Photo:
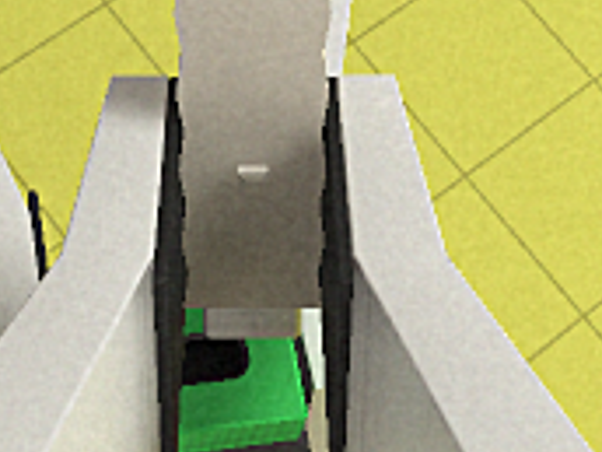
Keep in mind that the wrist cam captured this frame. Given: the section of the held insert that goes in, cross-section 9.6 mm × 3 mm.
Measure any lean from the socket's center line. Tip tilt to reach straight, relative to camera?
25.9° away from the camera.
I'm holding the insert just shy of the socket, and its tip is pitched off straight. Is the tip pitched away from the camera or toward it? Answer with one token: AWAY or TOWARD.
TOWARD
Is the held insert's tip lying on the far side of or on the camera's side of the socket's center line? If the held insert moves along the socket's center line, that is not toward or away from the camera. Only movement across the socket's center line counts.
Far side
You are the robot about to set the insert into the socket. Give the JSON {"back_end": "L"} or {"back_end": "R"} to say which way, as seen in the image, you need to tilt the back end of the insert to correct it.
{"back_end": "R"}
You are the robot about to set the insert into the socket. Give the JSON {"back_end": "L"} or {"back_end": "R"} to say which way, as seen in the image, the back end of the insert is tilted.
{"back_end": "L"}
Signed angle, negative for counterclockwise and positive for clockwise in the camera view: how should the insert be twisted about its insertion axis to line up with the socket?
-12.0°
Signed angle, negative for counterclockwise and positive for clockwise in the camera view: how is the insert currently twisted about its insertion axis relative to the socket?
12.0°
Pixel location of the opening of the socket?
(189, 359)
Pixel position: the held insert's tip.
(252, 329)
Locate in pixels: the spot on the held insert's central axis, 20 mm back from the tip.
(252, 159)
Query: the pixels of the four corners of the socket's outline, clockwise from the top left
(132, 345), (239, 332), (247, 372), (138, 387)
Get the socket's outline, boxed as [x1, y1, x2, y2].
[132, 332, 247, 387]
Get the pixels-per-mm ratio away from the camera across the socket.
9.4
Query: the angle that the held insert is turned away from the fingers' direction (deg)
90.0
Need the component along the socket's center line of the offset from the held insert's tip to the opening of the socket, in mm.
6.2
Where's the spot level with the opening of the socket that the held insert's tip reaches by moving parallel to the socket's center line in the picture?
(245, 351)
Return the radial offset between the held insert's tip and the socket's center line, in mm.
5.7
